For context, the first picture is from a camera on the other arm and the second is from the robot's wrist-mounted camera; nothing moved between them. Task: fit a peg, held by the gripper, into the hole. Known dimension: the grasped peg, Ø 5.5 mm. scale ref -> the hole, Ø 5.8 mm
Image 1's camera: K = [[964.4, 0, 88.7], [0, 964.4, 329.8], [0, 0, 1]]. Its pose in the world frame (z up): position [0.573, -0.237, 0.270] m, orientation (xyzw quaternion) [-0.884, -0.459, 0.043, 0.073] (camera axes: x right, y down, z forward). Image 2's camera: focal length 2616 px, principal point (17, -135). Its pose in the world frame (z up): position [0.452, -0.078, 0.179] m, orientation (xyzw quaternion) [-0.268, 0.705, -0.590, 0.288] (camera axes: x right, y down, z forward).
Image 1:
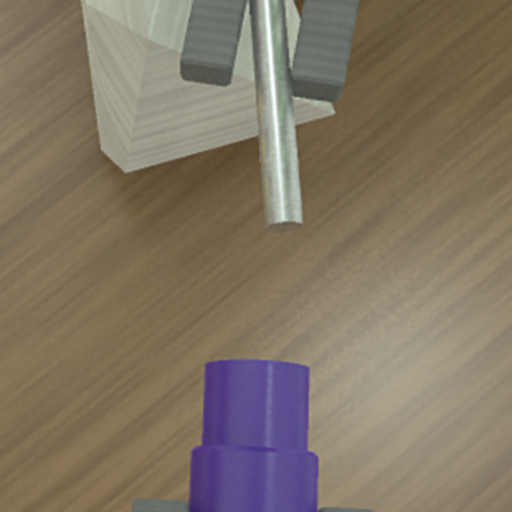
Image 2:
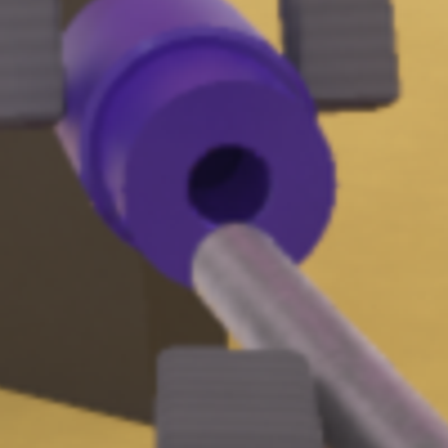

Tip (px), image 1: (284, 227)
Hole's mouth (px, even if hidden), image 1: (256, 366)
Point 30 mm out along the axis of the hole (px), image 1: (262, 169)
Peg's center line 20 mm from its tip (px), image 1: (274, 101)
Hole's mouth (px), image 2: (230, 187)
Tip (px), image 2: (235, 267)
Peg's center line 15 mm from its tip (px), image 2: (308, 350)
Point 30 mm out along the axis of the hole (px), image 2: (320, 314)
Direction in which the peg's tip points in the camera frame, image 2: [-0.19, -0.15, 0.97]
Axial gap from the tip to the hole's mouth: 21 mm
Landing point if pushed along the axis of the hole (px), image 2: (181, 184)
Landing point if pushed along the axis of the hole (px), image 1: (280, 367)

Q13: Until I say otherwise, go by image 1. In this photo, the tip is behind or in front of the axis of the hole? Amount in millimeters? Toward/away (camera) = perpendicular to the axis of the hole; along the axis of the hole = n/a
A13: 0 mm

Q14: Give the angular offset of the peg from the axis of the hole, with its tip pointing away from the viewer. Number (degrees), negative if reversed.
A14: -2

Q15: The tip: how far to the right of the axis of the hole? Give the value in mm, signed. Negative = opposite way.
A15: 3

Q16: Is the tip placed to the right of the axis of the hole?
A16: Yes

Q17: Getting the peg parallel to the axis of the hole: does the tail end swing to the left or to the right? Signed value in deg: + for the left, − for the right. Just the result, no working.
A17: -6

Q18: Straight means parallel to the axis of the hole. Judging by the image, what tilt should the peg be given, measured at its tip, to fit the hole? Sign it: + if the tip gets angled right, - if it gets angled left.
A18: -6°

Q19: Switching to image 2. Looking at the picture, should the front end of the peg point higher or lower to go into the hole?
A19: lower

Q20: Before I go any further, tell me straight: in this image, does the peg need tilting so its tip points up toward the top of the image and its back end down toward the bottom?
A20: No

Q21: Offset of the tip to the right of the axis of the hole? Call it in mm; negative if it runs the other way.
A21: -3

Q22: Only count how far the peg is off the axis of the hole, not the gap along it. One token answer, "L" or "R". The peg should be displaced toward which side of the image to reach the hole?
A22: R
